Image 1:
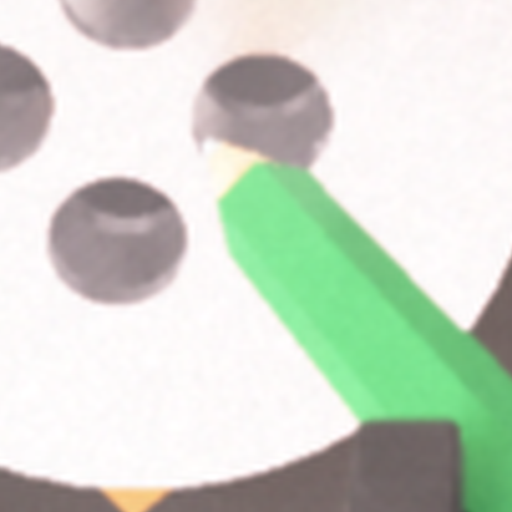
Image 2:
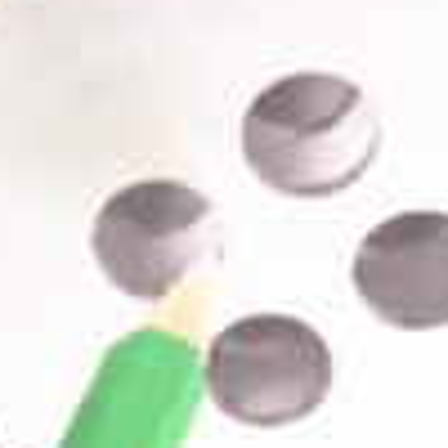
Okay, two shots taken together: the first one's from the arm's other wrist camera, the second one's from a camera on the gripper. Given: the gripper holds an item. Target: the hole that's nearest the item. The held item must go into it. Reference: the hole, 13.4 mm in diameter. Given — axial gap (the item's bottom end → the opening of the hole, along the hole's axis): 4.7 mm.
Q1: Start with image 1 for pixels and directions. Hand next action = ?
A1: Tilt the item's tail end 15 degrees to the left and 7 degrees further from the camera, pivoting on its leading end. Shift the item 0.0047 m to the right. Then push it straight in.
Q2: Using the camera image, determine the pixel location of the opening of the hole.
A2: (262, 120)
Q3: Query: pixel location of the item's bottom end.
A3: (209, 145)
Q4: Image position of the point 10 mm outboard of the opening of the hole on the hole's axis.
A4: (261, 163)
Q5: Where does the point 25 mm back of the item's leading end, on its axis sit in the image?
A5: (281, 228)
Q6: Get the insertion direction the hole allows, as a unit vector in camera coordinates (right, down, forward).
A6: [-0.06, -0.27, 0.96]
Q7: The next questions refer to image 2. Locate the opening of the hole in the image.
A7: (158, 241)
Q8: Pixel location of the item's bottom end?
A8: (209, 259)
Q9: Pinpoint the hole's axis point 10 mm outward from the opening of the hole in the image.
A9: (161, 283)
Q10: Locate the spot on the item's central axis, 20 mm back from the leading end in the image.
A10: (159, 364)
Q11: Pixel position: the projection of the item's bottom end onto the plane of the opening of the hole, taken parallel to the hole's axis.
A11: (206, 240)
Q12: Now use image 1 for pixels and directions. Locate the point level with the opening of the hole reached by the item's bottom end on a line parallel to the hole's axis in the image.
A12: (211, 125)
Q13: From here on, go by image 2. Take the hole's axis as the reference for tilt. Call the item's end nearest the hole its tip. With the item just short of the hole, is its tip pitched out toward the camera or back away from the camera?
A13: Out toward the camera
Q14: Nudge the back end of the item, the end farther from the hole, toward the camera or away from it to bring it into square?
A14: Toward the camera
